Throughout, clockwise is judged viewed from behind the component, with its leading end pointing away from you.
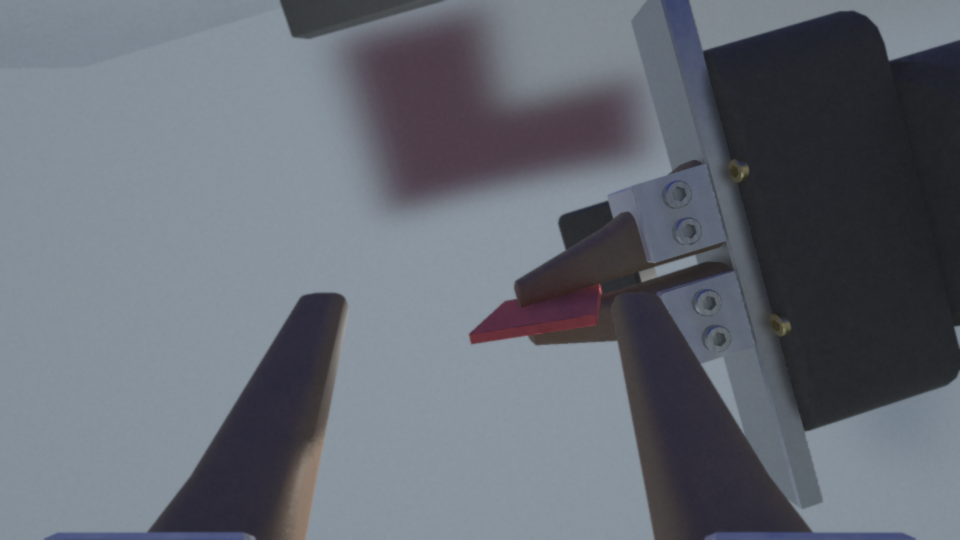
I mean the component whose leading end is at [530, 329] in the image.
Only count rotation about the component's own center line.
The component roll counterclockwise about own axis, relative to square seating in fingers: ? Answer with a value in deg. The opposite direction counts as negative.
+4
